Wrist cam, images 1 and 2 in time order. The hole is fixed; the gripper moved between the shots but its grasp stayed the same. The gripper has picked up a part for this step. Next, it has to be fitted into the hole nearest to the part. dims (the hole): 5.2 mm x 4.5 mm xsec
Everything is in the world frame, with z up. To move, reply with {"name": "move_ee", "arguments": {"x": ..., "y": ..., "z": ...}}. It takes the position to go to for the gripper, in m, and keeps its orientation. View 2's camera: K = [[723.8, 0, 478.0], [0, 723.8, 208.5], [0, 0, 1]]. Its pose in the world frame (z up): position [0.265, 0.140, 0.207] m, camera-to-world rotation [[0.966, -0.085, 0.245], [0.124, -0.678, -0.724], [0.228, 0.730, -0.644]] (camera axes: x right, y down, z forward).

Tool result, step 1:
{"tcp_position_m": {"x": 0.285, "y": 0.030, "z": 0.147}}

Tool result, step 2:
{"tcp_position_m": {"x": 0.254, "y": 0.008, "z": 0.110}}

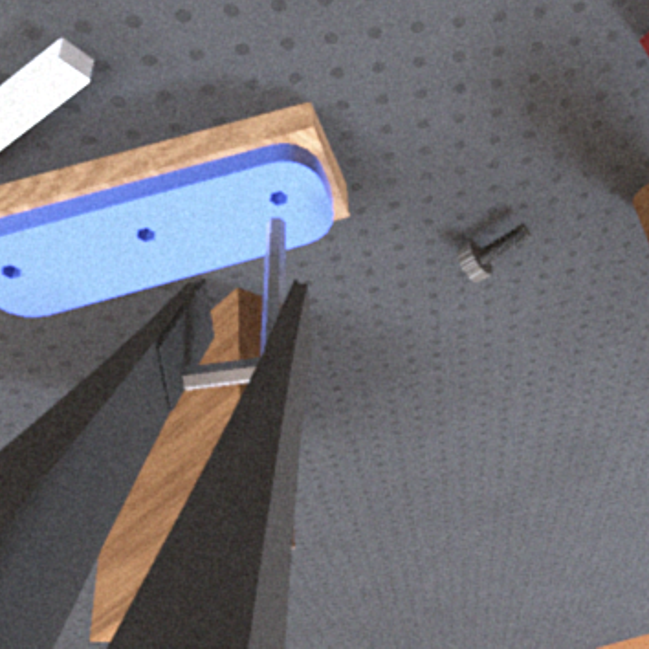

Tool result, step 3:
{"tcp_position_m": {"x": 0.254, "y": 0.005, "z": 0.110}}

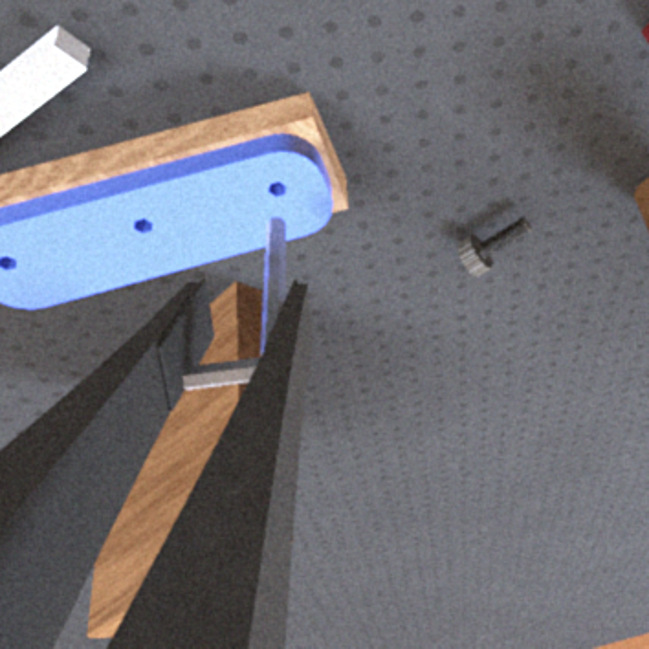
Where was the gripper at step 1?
{"x": 0.285, "y": 0.030, "z": 0.147}
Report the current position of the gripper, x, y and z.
{"x": 0.254, "y": 0.005, "z": 0.110}
